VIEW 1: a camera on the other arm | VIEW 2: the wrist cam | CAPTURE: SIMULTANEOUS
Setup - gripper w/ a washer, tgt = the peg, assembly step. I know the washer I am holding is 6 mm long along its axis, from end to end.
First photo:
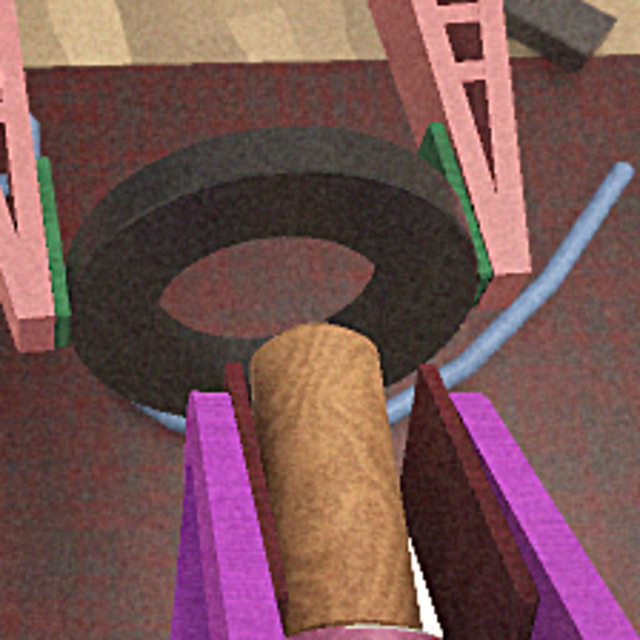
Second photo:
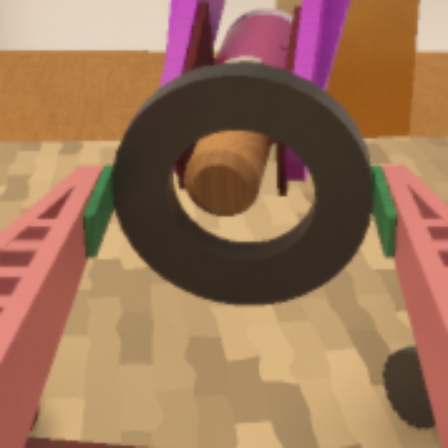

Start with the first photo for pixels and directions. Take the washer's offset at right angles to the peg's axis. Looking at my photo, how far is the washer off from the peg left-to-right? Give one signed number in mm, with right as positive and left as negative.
-4.0 mm
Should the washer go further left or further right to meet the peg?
right
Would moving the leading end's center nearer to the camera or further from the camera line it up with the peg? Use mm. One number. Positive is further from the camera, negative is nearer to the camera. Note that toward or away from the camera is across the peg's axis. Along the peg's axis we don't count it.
4.2
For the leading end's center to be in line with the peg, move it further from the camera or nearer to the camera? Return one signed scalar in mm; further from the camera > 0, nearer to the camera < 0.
4.2
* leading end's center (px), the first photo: (269, 312)
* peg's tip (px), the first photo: (311, 349)
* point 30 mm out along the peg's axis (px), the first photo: (286, 154)
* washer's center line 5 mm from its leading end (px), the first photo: (263, 277)
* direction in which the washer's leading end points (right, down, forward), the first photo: [0.01, 0.81, -0.59]
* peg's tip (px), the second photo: (220, 189)
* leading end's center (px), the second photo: (244, 180)
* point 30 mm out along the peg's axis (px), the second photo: (186, 285)
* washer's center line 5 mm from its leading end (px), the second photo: (241, 195)
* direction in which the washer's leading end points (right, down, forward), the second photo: [0.09, -0.45, 0.89]
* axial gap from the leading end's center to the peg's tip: 2.5 mm
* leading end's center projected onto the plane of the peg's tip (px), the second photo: (246, 174)
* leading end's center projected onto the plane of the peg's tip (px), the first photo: (271, 331)
